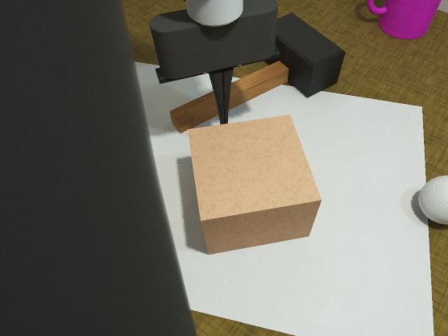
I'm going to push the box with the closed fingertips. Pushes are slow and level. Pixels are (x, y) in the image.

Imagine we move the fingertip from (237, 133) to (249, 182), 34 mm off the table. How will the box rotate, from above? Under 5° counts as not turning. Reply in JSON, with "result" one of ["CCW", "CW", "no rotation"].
{"result": "no rotation"}
